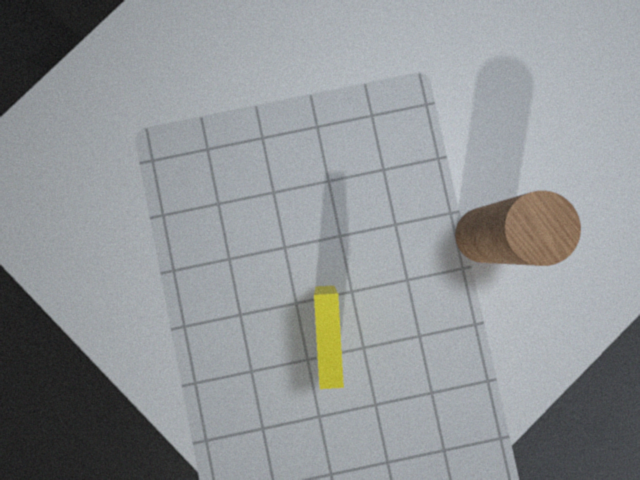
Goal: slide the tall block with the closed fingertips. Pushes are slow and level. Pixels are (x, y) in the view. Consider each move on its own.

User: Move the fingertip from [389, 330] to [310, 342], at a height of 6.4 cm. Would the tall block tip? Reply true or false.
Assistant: true

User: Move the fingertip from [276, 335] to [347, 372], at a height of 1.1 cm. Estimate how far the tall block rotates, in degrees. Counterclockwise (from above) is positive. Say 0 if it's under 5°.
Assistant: 37

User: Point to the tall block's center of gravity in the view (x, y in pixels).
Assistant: [327, 330]

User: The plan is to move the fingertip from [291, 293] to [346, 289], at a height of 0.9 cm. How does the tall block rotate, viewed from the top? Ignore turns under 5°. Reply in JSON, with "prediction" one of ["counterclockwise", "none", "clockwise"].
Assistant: {"prediction": "clockwise"}

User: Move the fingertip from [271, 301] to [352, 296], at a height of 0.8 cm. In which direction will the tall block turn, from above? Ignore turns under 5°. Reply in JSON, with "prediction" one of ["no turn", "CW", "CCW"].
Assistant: {"prediction": "CW"}

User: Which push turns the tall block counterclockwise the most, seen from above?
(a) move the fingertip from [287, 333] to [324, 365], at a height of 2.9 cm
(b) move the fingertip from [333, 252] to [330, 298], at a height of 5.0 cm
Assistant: (a)
